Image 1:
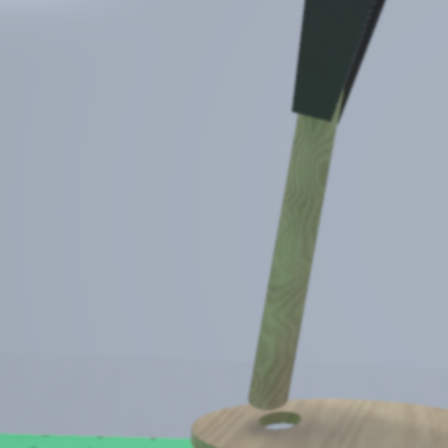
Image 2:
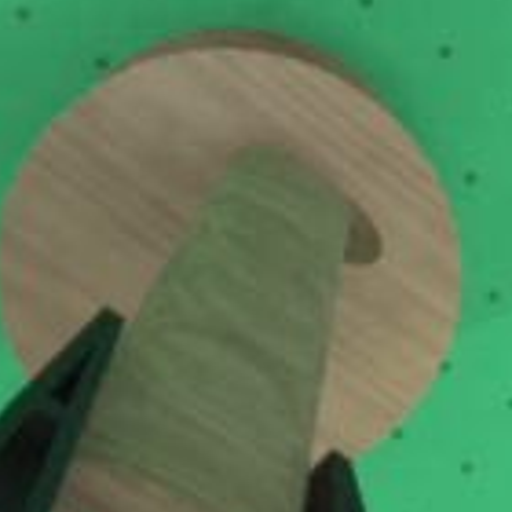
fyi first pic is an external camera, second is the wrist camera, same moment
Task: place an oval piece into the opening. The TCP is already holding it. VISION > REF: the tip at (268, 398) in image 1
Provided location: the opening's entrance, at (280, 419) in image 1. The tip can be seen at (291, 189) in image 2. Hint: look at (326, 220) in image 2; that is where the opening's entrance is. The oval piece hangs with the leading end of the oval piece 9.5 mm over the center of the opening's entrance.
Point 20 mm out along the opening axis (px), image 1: (283, 361)
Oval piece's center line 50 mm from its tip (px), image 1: (294, 250)
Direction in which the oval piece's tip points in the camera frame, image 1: [-0.19, 0.98, 0.10]
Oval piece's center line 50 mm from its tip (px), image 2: (257, 284)
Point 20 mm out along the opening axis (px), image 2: (333, 248)
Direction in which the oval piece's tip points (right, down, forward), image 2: [0.01, -0.24, 0.97]
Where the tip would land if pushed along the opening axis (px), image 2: (290, 178)
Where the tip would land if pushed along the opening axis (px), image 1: (266, 426)

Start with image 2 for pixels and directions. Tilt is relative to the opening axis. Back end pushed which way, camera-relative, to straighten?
Toward the camera.

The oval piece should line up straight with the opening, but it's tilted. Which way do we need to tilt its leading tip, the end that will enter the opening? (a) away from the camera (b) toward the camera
a

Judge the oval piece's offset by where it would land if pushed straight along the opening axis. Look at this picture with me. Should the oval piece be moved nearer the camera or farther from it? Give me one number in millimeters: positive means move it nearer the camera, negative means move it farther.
-10.5 mm

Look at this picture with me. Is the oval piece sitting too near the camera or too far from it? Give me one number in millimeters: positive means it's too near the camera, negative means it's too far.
+10.5 mm

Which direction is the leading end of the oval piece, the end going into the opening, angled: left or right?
right

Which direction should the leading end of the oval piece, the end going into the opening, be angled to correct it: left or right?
left

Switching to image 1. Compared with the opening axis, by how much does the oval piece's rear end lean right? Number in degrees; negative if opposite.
6

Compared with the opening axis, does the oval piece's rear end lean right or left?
Right
